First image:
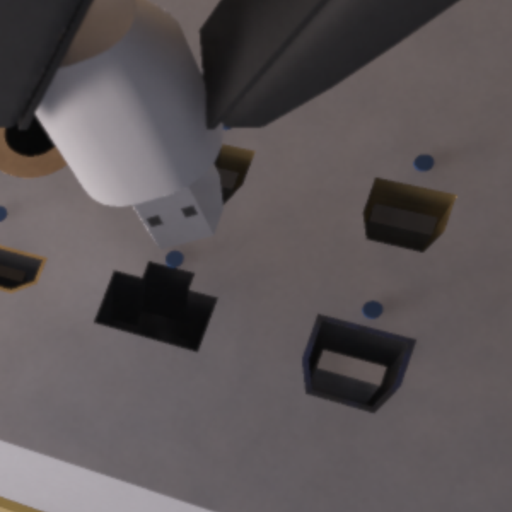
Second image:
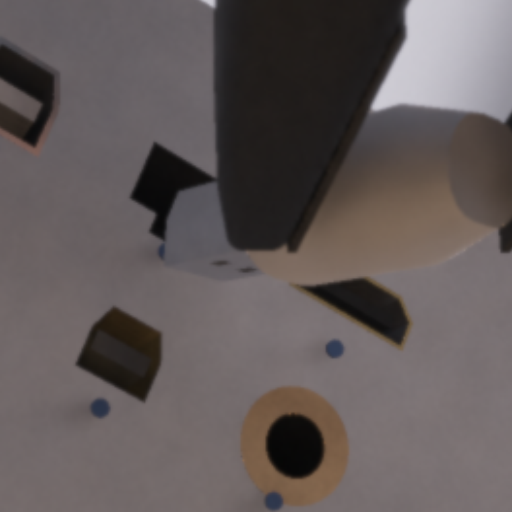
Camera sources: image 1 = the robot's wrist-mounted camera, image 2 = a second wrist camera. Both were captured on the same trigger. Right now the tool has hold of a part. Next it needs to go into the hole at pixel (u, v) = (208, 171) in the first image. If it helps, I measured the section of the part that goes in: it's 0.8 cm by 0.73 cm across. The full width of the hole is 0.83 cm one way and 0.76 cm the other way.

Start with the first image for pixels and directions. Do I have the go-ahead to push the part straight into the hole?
No. Swing the part's back end 20° right and 3° to the near side, pivoting on its tip. Roll it 23° clockwise, as seen from its back end. Shift the part 2 mm right and 10 mm to the far side. Then push it straight in.
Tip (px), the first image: x=184, y=215
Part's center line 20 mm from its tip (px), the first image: x=125, y=106
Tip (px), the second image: x=195, y=236
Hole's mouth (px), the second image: x=124, y=351
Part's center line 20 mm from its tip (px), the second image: x=360, y=199
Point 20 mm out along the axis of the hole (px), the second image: x=209, y=291
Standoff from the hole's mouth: 8 mm
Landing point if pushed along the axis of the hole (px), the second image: x=161, y=264
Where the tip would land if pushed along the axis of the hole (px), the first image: x=178, y=248
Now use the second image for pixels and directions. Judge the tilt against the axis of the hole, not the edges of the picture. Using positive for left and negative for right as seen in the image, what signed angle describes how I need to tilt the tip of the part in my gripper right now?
-19°
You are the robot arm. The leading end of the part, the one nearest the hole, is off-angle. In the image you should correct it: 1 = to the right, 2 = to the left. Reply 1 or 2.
1
